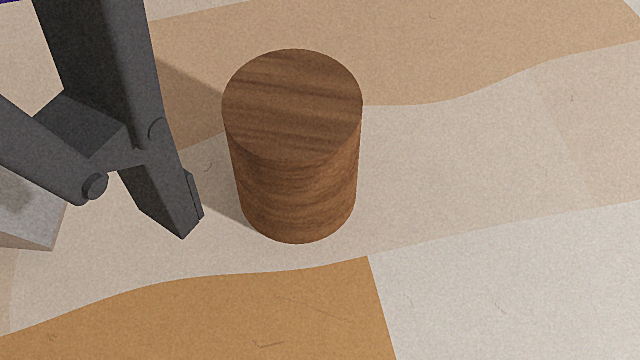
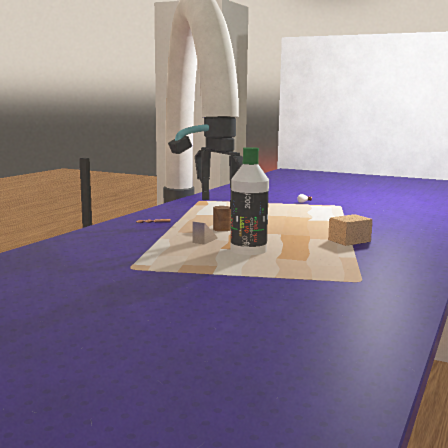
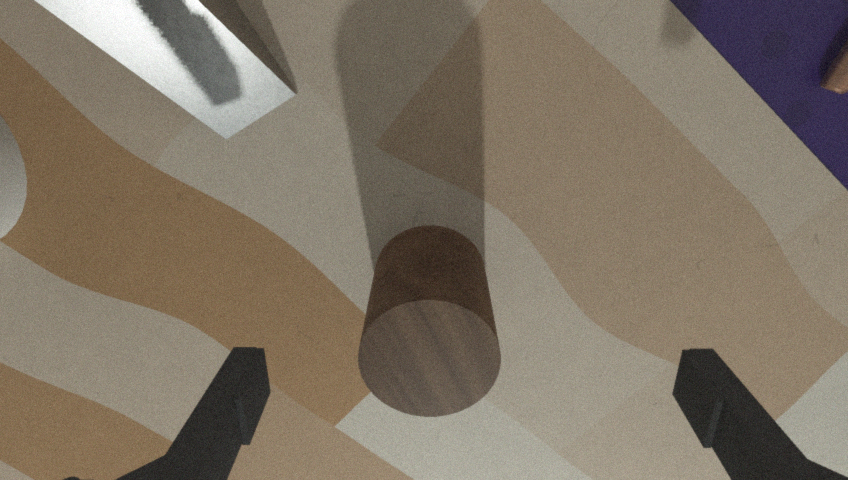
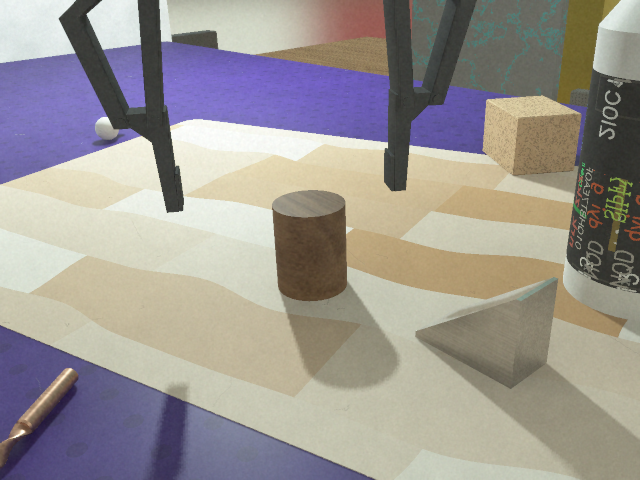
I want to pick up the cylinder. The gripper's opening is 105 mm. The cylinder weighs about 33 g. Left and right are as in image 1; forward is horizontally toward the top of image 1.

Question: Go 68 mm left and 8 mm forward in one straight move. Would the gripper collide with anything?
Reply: No
